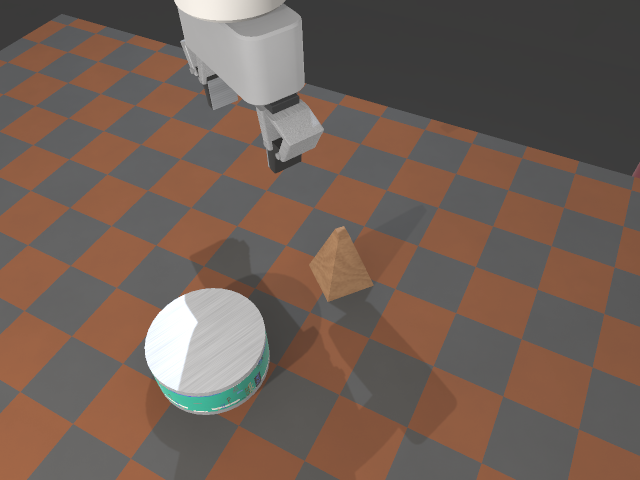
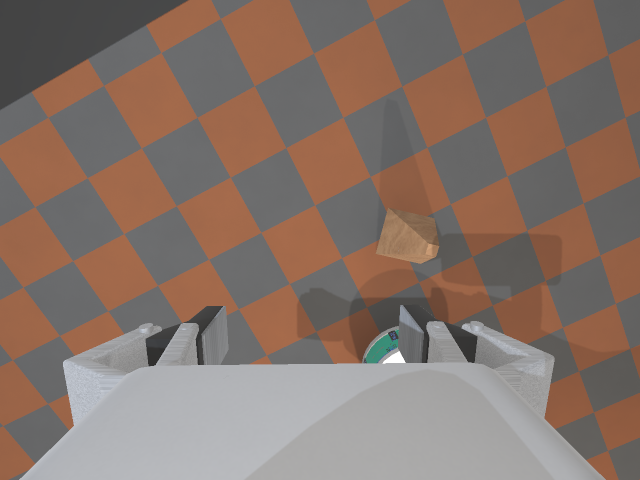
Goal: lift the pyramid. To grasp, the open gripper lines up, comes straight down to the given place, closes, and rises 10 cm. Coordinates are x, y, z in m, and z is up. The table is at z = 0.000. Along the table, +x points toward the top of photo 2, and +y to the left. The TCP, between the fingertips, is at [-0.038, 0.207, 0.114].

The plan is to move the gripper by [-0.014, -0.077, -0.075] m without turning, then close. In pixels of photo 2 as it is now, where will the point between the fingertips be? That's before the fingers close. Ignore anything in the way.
[414, 295]

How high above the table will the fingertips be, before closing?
0.039 m

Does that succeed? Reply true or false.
false

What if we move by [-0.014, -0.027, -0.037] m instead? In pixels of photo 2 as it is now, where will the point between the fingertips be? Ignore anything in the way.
[356, 319]

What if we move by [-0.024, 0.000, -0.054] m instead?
[313, 321]

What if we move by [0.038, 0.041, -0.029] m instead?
[239, 238]

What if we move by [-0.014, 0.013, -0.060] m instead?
[295, 303]

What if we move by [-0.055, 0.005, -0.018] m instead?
[304, 400]

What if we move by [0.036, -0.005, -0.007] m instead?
[323, 250]

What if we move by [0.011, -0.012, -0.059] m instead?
[330, 269]

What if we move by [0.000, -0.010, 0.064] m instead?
[355, 452]
